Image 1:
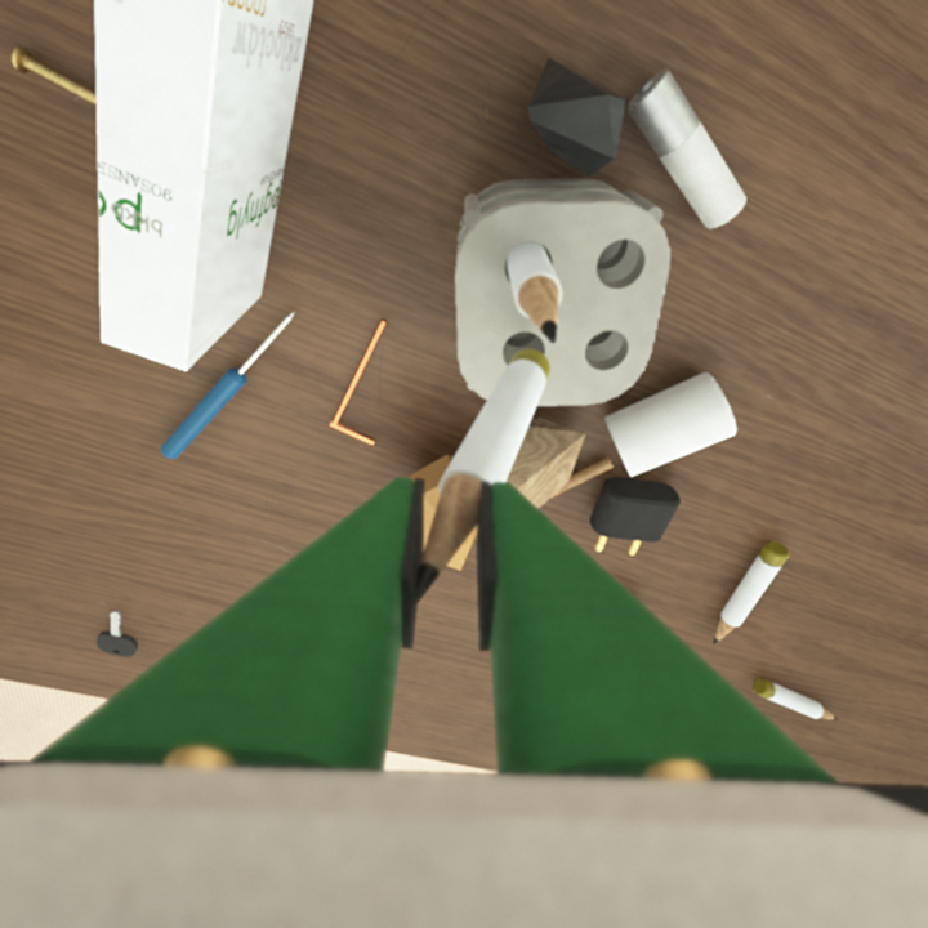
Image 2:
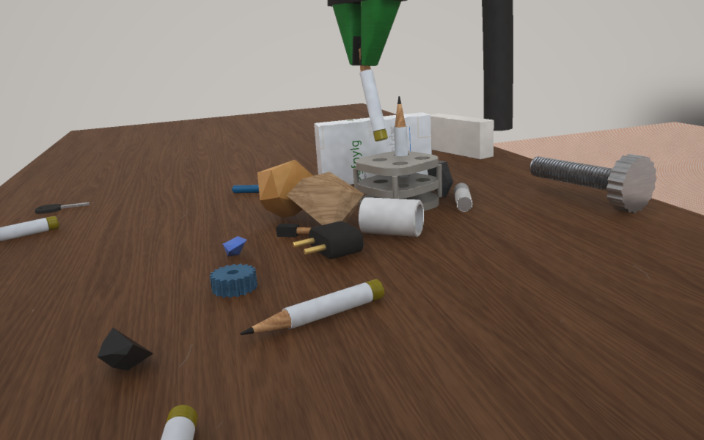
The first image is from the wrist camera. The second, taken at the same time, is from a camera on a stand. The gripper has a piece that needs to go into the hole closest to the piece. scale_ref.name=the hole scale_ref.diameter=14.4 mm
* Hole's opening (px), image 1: [523, 352]
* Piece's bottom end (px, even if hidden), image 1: [530, 366]
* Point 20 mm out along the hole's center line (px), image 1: [529, 380]
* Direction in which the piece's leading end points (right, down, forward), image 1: [0.30, -0.56, 0.77]
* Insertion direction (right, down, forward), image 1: [0.01, -0.60, 0.80]
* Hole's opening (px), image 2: [379, 159]
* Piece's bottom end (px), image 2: [381, 140]
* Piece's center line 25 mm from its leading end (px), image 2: [375, 113]
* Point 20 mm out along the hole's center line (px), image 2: [378, 138]
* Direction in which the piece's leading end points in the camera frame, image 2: [0.22, 0.97, 0.04]
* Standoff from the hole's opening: 17.8 mm
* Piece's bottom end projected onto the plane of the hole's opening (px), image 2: [382, 159]
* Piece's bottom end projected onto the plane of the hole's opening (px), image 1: [525, 342]
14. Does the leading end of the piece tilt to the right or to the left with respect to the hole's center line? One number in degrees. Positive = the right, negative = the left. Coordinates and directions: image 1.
16
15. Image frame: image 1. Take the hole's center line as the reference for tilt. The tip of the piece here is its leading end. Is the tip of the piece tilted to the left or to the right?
The tip is tilted to the right.
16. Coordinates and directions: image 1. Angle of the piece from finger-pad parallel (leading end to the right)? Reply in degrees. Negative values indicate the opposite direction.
17
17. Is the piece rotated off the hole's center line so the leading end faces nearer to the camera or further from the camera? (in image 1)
Further
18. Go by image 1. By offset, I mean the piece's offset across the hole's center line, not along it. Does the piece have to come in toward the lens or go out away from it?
out
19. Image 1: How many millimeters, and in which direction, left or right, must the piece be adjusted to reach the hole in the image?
1.1 mm, left
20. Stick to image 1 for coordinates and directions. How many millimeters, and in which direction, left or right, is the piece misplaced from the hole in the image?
1.1 mm, right
